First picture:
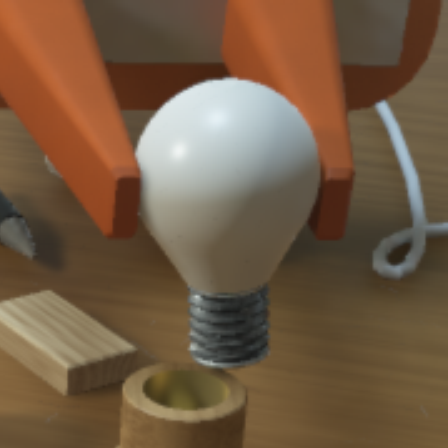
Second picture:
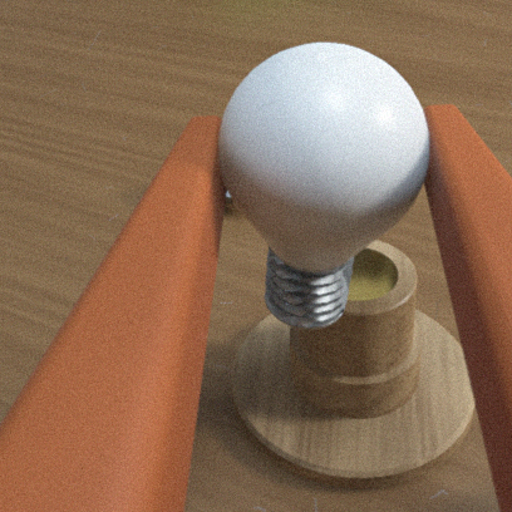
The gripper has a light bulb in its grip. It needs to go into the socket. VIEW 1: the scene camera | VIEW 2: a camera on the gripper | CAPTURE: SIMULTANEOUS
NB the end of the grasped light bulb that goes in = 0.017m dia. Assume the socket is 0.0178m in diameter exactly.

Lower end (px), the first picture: [229, 354]
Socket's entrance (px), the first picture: [185, 389]
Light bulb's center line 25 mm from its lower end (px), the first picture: [227, 240]
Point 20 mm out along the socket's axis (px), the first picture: [192, 300]
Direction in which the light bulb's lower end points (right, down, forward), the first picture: [0.11, 0.86, 0.50]
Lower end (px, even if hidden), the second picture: [305, 300]
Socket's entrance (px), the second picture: [356, 272]
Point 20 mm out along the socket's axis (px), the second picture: [358, 196]
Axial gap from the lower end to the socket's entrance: 2.1 mm
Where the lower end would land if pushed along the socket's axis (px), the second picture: [305, 308]
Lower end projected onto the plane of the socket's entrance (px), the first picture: [229, 363]
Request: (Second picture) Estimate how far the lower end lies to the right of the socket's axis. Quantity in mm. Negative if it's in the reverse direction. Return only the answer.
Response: -10.7
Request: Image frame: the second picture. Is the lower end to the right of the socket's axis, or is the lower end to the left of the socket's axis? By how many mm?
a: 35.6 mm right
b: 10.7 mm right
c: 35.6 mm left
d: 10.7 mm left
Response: d
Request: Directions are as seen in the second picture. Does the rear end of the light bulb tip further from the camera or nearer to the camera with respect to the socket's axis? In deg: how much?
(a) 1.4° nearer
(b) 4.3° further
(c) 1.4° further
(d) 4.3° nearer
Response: d
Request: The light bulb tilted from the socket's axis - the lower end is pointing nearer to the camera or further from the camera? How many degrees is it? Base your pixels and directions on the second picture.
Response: Further, 4.3°
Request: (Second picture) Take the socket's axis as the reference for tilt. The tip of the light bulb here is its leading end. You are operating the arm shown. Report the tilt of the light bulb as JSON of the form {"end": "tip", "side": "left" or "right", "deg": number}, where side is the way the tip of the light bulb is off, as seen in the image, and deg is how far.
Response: {"end": "tip", "side": "left", "deg": 5.5}
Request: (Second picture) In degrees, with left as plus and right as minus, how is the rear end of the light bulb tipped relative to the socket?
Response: -5.5°
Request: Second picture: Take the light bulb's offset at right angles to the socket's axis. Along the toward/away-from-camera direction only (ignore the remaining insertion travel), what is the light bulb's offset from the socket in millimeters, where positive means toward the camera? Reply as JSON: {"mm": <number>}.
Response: {"mm": 11.4}
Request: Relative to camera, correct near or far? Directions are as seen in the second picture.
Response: Far
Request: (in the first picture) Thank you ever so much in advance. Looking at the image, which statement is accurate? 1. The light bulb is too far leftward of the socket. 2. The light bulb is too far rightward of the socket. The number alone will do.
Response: 2
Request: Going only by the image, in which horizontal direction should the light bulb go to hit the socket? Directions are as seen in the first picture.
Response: Leftward
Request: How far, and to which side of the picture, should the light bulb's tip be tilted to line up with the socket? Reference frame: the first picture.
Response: 6.2° to the left
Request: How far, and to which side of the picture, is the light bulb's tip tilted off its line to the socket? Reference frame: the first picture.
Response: 6.2° to the right
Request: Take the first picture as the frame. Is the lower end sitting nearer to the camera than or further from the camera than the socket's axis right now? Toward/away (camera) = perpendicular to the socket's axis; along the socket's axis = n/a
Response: Further
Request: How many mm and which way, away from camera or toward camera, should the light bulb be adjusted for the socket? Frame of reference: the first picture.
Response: 13.1 mm toward the camera.
